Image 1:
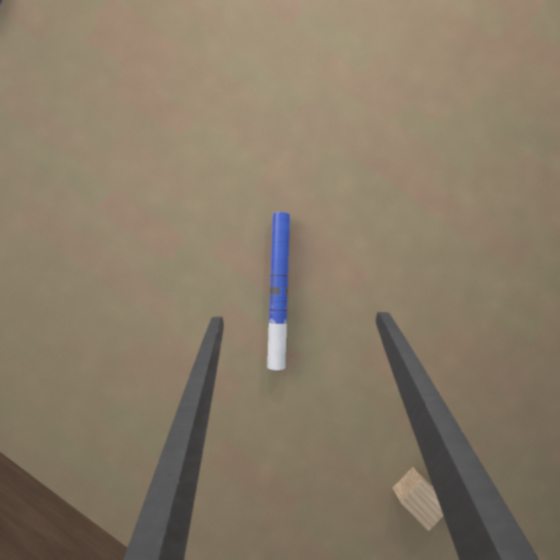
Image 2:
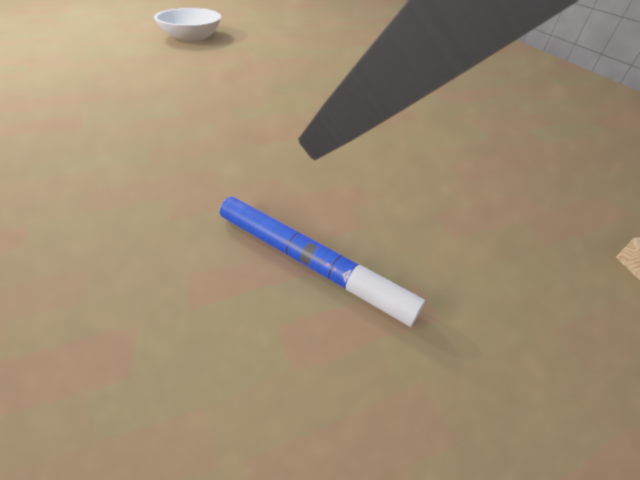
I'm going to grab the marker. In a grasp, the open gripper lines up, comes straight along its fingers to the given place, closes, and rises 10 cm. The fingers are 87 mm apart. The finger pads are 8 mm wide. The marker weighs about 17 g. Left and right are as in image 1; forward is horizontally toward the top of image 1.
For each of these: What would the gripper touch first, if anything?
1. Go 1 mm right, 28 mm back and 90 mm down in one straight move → Nothing
